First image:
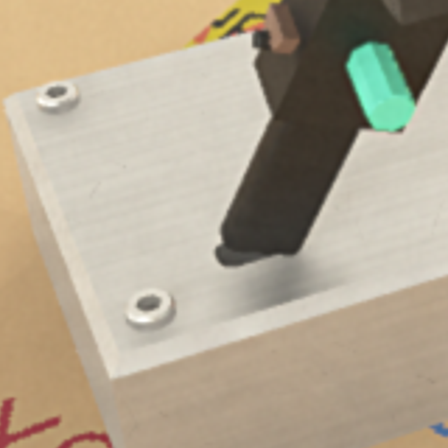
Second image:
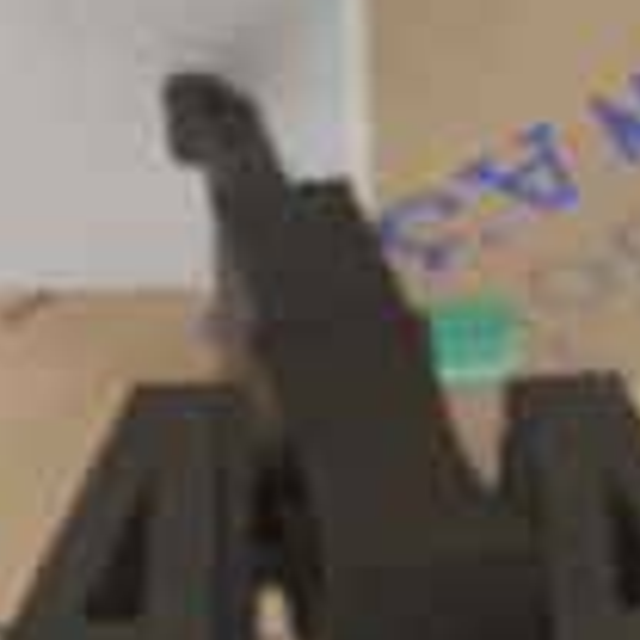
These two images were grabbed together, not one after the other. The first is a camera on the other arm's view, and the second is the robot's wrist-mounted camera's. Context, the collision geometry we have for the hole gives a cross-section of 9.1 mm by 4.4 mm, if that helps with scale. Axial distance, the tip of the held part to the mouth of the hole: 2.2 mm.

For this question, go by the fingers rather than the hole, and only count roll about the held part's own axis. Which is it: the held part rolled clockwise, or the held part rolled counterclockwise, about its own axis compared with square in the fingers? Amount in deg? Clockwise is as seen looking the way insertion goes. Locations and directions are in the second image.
1° clockwise
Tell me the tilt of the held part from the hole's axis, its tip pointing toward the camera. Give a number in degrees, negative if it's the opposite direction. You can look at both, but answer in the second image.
-24
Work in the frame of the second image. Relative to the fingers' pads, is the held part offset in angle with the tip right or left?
Left
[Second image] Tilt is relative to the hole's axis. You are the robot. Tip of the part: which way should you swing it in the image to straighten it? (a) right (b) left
a
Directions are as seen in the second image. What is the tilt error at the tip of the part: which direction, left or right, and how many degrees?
Left, 9°
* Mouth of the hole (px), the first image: (260, 245)
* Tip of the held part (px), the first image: (259, 241)
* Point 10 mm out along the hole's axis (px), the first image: (248, 164)
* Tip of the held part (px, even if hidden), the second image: (231, 152)
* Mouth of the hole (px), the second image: (198, 121)
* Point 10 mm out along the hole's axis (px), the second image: (194, 242)
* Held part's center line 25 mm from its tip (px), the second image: (302, 338)
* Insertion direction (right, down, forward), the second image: [-0.02, -0.82, 0.58]
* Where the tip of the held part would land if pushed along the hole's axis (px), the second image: (231, 126)
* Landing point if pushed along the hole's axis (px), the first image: (262, 259)
